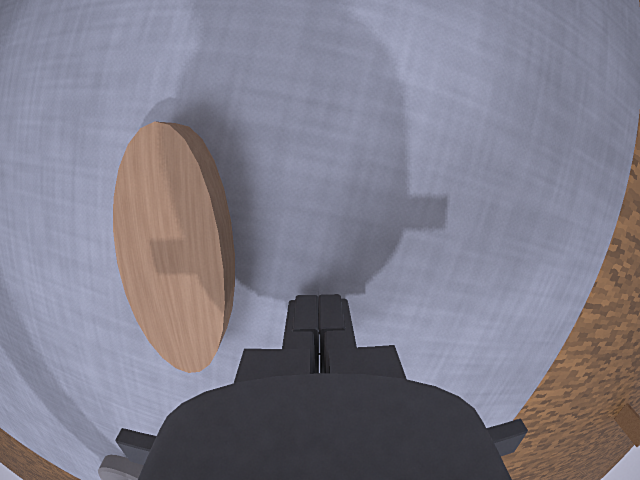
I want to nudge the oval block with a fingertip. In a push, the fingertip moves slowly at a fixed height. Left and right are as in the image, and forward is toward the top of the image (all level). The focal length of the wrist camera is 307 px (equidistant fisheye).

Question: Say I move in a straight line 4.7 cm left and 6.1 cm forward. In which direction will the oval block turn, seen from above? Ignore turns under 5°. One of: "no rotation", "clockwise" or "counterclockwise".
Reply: counterclockwise
